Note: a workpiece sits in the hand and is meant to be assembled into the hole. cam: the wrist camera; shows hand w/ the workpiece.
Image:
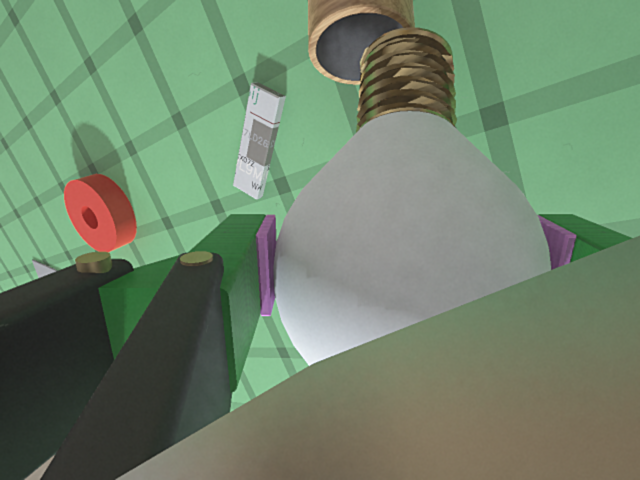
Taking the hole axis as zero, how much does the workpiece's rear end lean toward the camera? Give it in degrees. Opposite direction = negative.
4.7
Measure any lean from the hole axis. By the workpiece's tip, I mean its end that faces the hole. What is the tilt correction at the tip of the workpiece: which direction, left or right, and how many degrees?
Left, 4.5°
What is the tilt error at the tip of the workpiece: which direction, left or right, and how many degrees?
Right, 4.5°
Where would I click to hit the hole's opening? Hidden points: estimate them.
(361, 50)
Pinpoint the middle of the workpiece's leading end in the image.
(406, 63)
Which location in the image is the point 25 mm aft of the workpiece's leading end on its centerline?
(404, 140)
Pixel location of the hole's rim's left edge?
(316, 57)
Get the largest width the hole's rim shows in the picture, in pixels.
94
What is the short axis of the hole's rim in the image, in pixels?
67
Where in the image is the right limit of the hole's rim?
(408, 43)
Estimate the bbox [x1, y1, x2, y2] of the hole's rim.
[315, 12, 408, 81]
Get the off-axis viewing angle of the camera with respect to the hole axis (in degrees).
49.2
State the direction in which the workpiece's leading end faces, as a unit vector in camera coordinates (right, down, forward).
[0.08, -0.95, 0.31]
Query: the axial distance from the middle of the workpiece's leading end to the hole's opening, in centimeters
0.6
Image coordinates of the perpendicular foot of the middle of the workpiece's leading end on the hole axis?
(362, 69)
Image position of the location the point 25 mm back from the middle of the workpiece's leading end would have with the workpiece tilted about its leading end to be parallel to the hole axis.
(412, 143)
